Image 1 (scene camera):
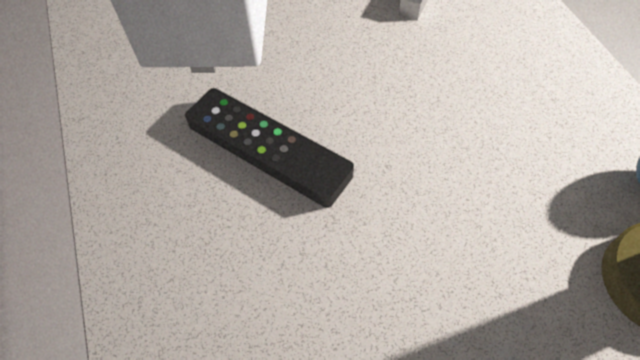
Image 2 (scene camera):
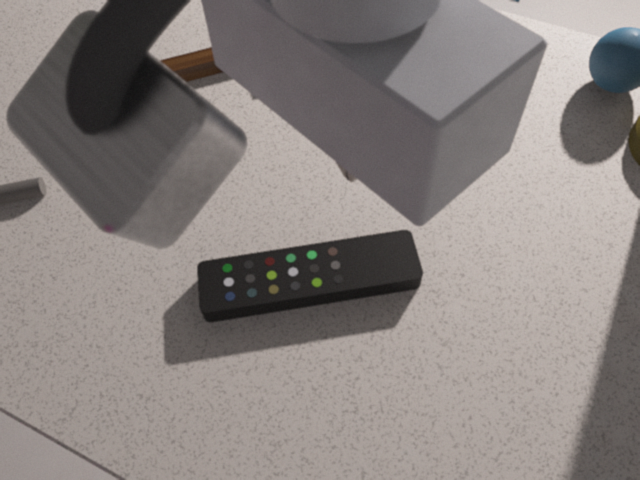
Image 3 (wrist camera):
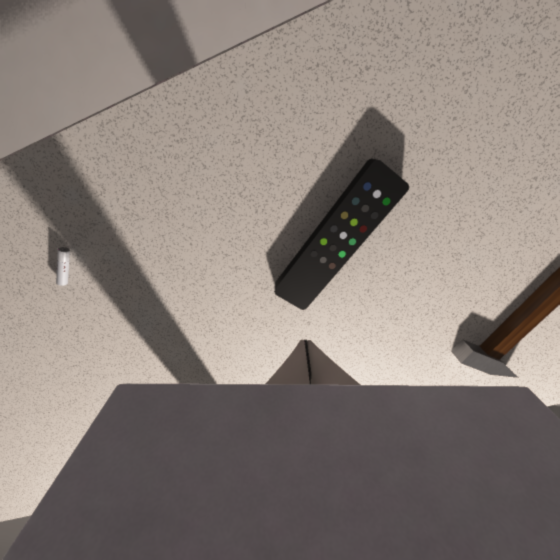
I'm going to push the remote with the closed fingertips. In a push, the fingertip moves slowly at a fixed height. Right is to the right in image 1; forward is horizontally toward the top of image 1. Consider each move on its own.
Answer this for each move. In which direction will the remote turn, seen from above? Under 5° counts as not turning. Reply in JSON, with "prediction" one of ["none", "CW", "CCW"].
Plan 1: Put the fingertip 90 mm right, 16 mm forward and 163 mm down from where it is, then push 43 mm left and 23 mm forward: {"prediction": "none"}
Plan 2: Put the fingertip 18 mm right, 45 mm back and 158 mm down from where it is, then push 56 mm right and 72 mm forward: {"prediction": "CCW"}
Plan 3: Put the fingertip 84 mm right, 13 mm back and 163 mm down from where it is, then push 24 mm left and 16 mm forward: {"prediction": "none"}
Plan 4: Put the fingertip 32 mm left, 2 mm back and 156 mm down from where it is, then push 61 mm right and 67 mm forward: {"prediction": "CCW"}
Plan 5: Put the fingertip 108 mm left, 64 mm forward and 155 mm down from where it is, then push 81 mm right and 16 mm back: {"prediction": "CW"}
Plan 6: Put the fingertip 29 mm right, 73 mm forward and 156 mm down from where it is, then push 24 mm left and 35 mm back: {"prediction": "CW"}
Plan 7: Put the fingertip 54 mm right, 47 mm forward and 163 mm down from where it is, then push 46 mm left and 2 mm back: {"prediction": "CW"}
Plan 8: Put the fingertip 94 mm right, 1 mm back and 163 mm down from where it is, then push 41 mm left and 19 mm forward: {"prediction": "none"}
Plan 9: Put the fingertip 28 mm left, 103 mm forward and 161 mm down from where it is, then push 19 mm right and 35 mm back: {"prediction": "CCW"}
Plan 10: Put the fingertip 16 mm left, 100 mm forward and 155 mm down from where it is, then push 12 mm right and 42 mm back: {"prediction": "CCW"}
